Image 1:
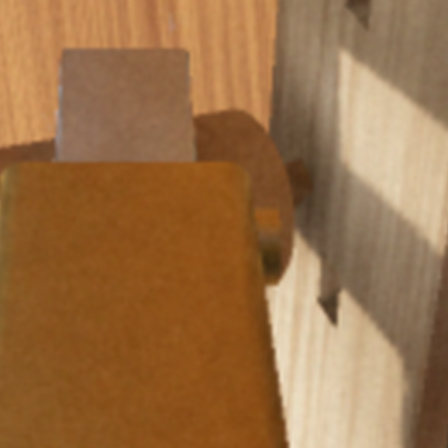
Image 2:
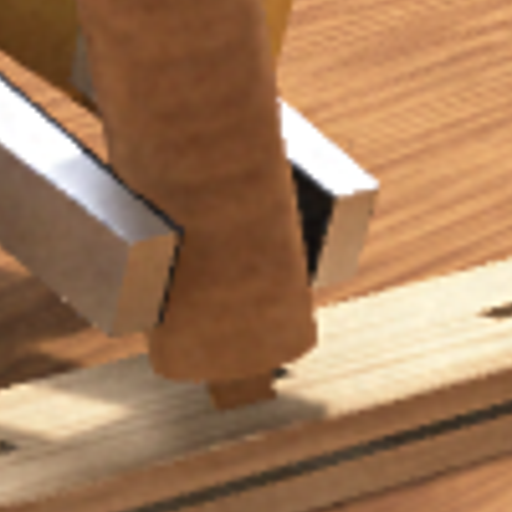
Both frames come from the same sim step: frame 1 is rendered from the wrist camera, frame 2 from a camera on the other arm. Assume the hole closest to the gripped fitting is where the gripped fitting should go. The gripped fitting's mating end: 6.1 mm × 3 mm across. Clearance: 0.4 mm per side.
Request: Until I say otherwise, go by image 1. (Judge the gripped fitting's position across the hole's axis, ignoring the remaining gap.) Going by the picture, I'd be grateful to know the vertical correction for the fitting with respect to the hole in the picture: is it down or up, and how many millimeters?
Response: Down, 9.8 mm
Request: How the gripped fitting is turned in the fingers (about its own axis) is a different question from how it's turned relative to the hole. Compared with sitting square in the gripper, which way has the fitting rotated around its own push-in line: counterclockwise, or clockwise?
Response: It has rotated clockwise, by 26 degrees.
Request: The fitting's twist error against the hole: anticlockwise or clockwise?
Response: The twist error is clockwise.
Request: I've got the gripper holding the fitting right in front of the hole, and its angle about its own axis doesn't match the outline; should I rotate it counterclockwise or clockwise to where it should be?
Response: Rotate it 26° counterclockwise.
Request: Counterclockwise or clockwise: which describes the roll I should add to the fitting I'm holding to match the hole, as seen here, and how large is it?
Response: Counterclockwise, 26°.
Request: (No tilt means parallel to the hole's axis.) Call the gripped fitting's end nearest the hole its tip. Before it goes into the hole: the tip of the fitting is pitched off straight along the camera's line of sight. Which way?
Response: Away from the lens
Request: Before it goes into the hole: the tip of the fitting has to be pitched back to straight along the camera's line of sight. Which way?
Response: Toward the lens
